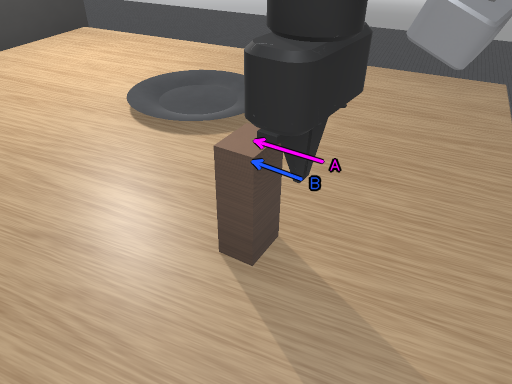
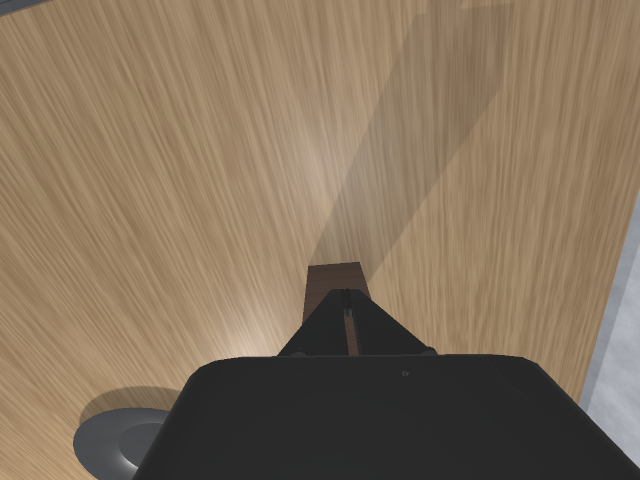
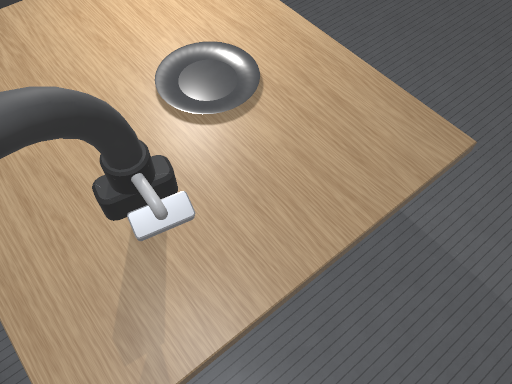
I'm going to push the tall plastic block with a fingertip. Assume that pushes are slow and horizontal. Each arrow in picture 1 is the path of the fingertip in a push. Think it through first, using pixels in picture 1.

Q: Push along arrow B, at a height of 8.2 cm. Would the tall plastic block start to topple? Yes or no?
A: Center of mass: (249, 195)
Path: (301, 179) to (253, 161)
The push is 8.2 cm up, and the edge of the base is 1.7 cm past the center of mass.
Tipping takes table friction over about 0.2, and most tables have more.
Answer: Yes
